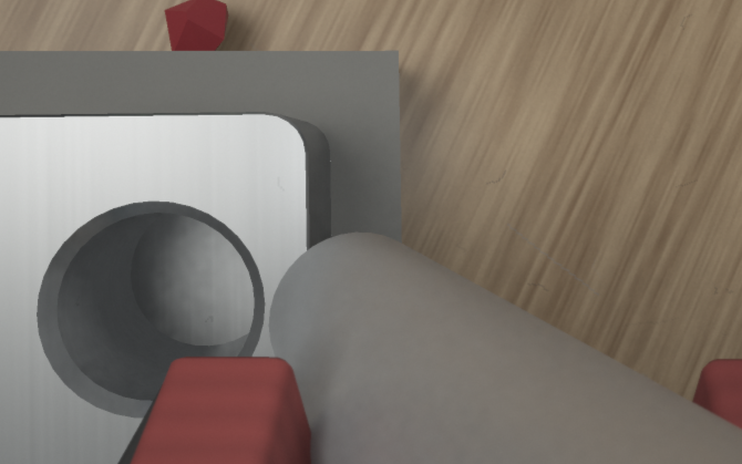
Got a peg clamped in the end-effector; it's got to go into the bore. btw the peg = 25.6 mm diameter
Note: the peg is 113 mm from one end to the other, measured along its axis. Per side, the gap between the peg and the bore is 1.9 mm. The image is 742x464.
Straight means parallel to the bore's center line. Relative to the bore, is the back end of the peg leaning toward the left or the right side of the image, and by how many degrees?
Toward the right side, 14 degrees

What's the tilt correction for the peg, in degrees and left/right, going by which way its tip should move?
14° right
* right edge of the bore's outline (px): [251, 306]
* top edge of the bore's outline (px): [153, 214]
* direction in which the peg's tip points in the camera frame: [-0.37, 0.00, 0.93]

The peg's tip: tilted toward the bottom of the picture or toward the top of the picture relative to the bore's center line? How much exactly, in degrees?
up, 1 degree
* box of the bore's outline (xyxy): [51, 214, 251, 404]
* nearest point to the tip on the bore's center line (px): [142, 316]
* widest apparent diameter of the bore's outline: 202 px
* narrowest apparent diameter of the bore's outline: 189 px
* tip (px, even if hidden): [354, 314]
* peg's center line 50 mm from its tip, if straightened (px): [323, 444]
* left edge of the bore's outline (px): [51, 312]
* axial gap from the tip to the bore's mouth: 4.8 mm
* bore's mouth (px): [153, 309]
